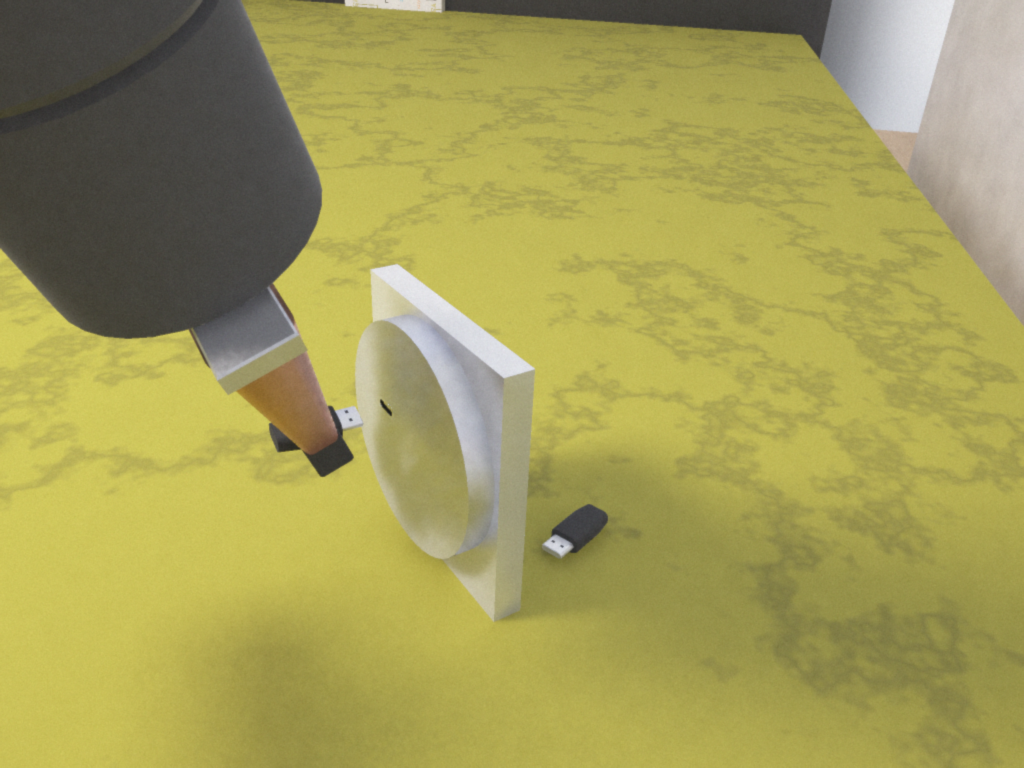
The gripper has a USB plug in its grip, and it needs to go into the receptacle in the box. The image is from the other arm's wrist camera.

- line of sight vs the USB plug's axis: 75 degrees
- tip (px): (358, 416)
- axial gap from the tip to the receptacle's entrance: 9 mm
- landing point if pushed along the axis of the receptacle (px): (385, 408)
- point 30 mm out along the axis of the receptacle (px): (293, 433)
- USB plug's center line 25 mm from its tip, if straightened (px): (280, 438)
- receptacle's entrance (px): (386, 407)
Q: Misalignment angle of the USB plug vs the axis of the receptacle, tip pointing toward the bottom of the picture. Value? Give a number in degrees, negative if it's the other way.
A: 1
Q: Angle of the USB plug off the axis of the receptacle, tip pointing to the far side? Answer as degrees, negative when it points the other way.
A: -4
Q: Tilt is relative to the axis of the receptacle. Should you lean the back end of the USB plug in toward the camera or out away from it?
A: toward
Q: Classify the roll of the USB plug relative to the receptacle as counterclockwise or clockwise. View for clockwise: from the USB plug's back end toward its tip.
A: clockwise
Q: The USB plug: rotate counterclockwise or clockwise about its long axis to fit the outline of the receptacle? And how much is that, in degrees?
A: counterclockwise, 14 degrees
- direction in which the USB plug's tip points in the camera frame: [0.87, -0.23, 0.43]
